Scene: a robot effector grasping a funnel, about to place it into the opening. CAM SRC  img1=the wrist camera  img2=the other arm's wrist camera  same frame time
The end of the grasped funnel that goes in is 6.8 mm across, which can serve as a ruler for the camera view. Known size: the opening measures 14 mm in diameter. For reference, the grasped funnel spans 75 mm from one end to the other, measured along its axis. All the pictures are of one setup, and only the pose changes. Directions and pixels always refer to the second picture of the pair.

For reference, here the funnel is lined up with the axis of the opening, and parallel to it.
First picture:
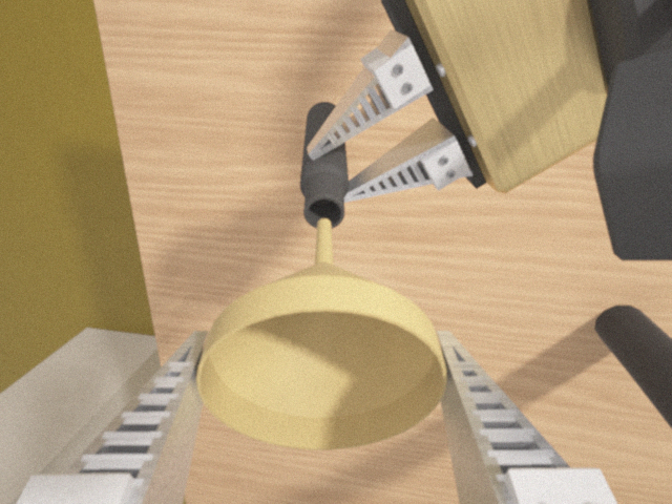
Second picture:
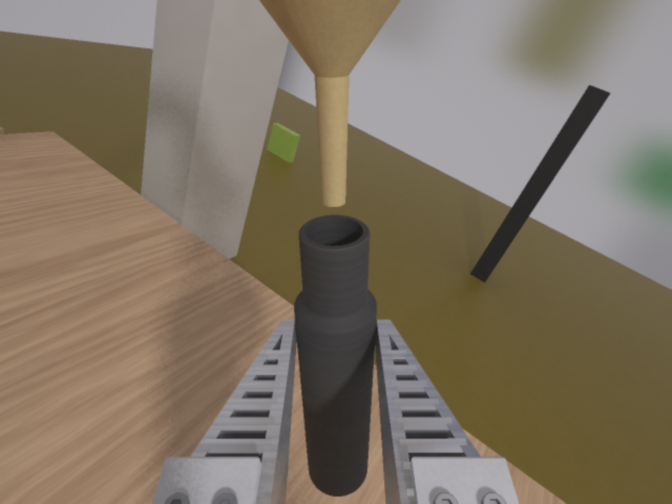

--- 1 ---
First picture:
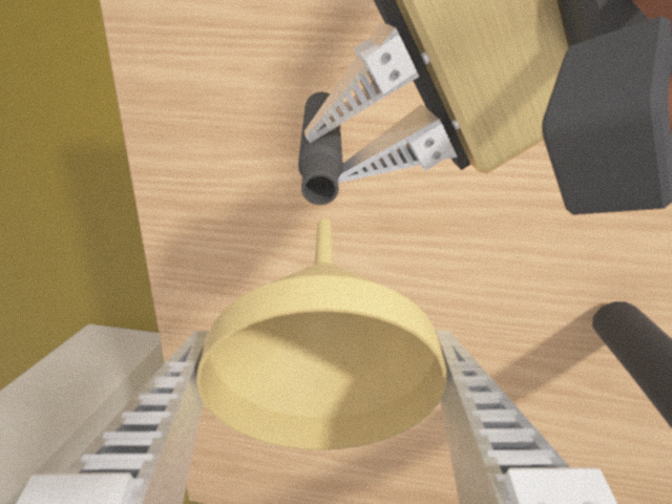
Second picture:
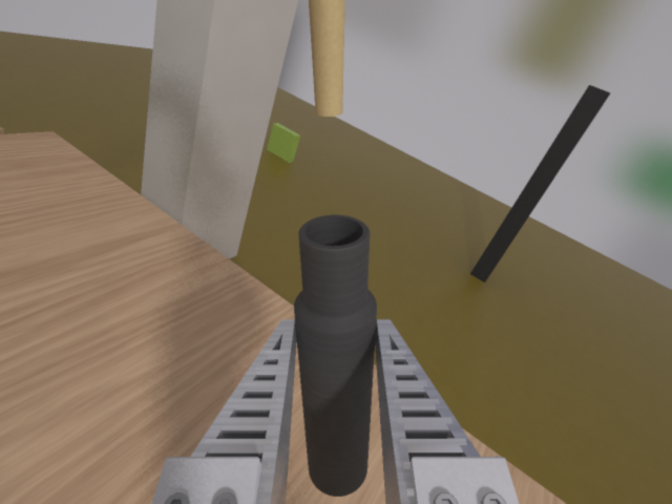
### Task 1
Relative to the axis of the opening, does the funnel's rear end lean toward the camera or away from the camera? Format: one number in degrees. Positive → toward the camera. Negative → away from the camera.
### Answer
0
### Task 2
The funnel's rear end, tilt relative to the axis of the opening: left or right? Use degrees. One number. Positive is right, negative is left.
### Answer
0
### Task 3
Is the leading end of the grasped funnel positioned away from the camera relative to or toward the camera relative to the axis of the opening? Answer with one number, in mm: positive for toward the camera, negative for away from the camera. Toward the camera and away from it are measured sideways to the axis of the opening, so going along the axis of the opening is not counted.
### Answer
1.9

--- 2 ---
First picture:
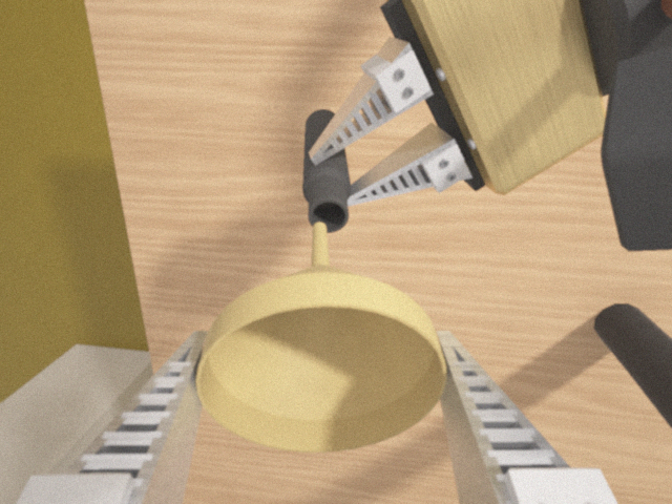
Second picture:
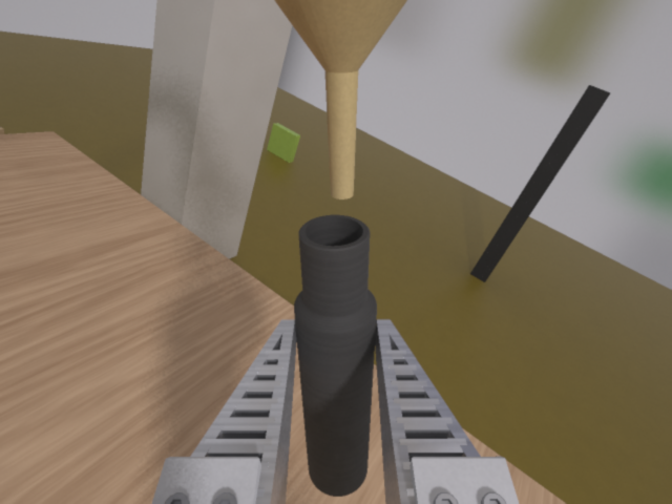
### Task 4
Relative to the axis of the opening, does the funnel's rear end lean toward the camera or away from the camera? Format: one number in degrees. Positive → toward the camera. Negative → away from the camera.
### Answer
0
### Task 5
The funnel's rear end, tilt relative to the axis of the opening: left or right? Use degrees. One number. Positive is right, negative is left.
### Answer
0
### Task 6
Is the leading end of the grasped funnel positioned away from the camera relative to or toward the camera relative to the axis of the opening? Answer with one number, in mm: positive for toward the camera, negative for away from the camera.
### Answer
-3.4

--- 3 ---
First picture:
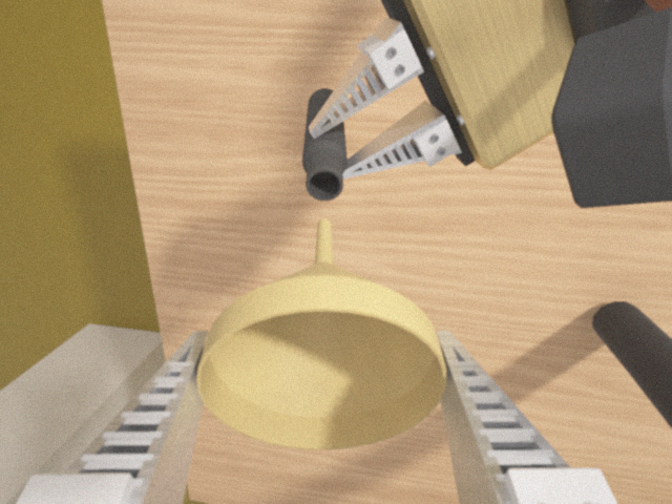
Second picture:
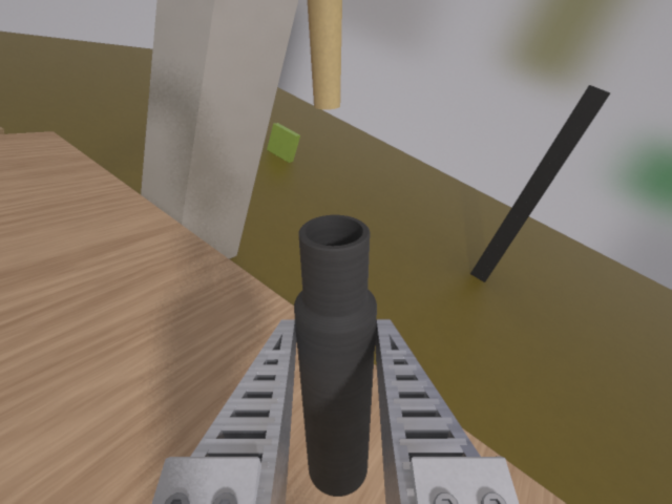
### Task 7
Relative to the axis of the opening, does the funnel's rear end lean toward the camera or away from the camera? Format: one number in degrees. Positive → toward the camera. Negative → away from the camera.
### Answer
0
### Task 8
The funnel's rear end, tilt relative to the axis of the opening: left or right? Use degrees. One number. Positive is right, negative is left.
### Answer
0
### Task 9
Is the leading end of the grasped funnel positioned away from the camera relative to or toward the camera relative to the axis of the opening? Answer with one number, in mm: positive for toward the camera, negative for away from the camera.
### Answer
-0.8

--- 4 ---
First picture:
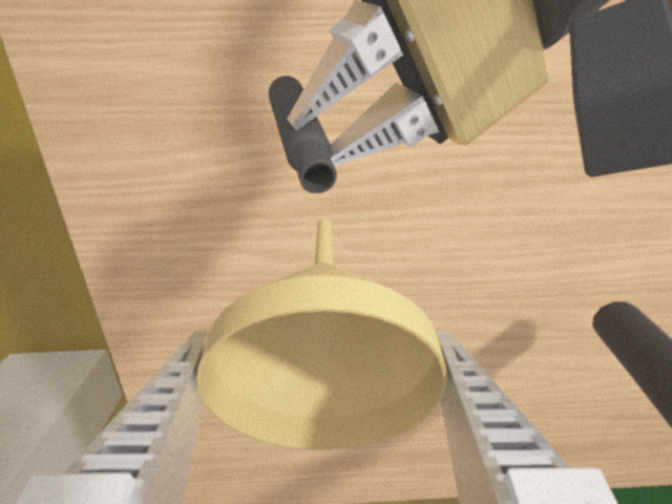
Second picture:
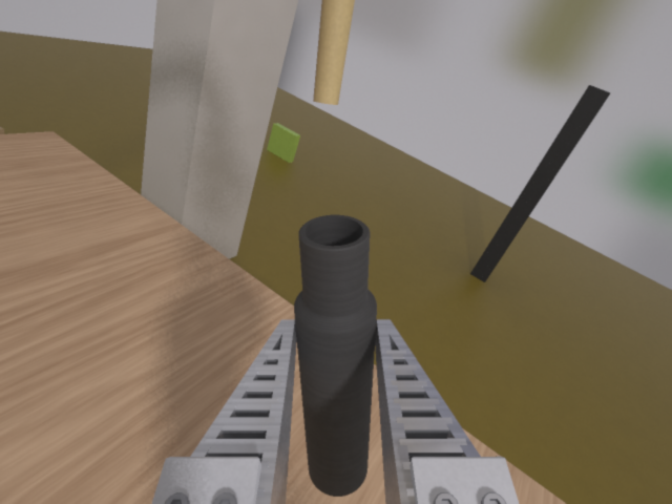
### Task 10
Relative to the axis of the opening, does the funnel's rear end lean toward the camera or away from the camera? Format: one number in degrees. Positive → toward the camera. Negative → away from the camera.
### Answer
-9
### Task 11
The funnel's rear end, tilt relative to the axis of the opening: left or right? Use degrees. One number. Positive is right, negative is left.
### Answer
9
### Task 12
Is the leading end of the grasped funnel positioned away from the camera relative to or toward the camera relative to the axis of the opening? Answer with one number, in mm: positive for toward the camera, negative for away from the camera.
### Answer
-5.2
